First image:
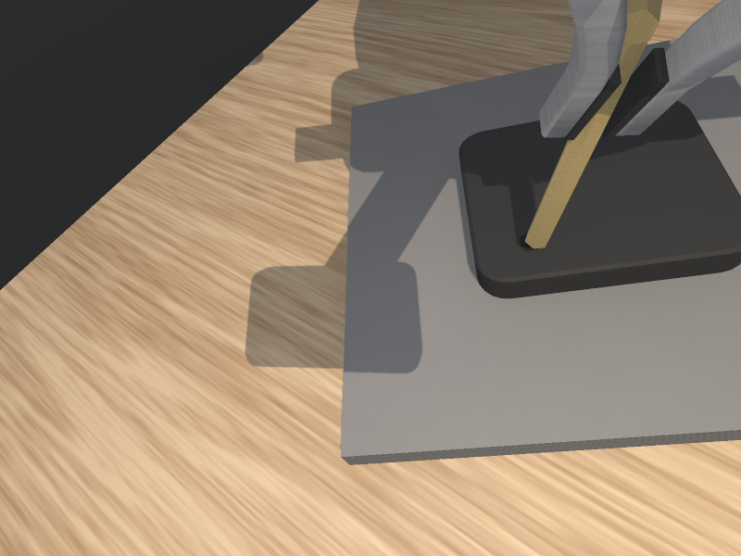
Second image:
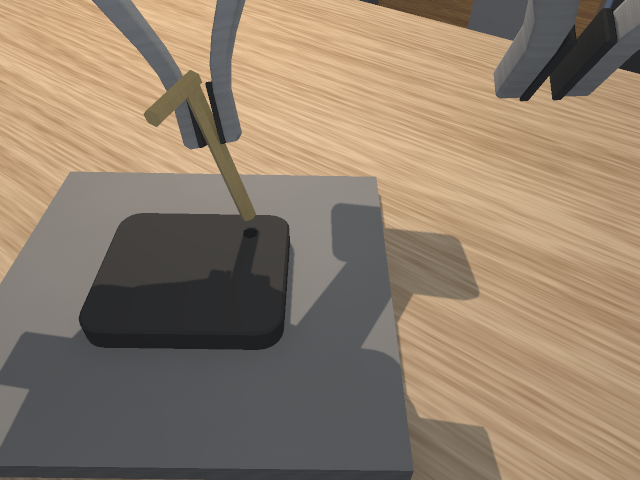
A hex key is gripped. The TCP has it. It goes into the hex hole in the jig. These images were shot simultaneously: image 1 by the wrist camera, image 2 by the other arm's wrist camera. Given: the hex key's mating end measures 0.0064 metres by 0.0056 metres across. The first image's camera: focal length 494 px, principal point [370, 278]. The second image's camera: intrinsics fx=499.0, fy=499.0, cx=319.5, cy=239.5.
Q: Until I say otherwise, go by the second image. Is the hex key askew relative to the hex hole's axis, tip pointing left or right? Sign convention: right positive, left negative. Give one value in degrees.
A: 14.4
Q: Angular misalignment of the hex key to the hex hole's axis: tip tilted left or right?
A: right
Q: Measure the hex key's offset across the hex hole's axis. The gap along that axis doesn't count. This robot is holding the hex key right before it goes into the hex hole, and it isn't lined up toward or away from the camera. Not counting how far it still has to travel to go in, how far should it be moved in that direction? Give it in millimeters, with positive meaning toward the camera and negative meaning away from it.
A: +4.5 mm
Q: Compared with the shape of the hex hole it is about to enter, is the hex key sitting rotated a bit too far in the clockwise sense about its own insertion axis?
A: Yes
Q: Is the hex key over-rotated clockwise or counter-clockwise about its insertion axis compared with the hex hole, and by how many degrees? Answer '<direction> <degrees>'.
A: clockwise 22.5
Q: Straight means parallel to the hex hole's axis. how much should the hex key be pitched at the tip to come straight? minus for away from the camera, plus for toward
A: -2.6°
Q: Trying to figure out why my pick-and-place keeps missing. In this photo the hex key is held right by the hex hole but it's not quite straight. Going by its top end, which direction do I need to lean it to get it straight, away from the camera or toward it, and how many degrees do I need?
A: Toward the camera, 2.6°
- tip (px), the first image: [535, 241]
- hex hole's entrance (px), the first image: [530, 240]
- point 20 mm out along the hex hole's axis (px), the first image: [532, 192]
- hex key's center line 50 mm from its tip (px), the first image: [612, 76]
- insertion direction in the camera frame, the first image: [0.24, 0.55, 0.80]
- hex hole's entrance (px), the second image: [250, 233]
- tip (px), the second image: [249, 216]
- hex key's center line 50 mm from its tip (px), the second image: [202, 112]
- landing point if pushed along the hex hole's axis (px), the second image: [250, 226]
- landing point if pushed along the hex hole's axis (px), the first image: [535, 252]
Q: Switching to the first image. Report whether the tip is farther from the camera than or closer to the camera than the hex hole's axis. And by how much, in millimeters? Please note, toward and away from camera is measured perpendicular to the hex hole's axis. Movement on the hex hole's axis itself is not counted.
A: closer, 4.2 mm
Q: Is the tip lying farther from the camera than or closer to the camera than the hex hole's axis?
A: closer
